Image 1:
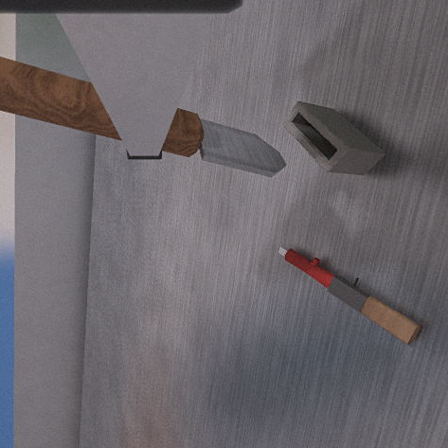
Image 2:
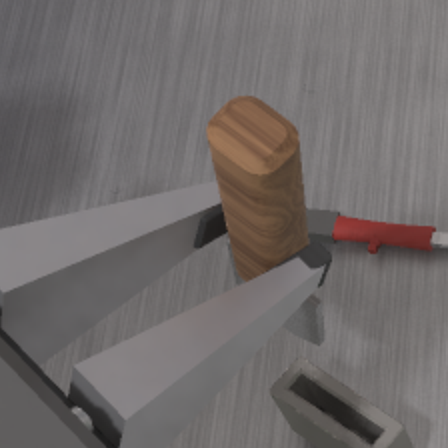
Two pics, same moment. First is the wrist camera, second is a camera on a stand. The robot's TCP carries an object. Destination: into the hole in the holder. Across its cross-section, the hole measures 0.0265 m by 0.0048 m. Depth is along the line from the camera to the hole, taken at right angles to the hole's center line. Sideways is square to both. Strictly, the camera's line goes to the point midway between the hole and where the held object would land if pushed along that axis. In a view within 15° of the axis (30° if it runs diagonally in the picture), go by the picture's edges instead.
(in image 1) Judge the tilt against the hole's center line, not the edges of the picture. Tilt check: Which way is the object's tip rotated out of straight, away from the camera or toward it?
The tip is rotated 13° toward the camera.
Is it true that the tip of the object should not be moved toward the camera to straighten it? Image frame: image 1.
Yes
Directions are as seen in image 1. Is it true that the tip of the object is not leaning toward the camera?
No
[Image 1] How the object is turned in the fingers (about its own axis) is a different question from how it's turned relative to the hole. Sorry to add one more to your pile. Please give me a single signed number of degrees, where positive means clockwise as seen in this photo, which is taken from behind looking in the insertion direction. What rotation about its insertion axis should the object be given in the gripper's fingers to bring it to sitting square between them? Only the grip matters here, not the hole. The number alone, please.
9
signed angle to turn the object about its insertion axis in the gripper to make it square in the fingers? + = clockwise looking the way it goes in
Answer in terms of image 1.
+9°
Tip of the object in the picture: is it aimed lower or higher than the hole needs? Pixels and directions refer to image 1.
lower
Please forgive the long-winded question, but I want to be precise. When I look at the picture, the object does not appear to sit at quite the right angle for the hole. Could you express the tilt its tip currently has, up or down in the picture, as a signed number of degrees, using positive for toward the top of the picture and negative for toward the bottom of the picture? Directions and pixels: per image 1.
-7°
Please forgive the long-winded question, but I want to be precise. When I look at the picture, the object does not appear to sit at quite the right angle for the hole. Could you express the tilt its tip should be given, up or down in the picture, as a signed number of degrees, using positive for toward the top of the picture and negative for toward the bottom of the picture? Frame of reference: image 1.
+7°
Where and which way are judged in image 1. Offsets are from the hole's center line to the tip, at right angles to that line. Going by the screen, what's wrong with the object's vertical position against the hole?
It's low
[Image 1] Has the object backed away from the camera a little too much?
No
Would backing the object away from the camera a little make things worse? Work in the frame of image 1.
No
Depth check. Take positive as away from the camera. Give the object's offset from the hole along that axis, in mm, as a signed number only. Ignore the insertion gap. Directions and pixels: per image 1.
-9.3
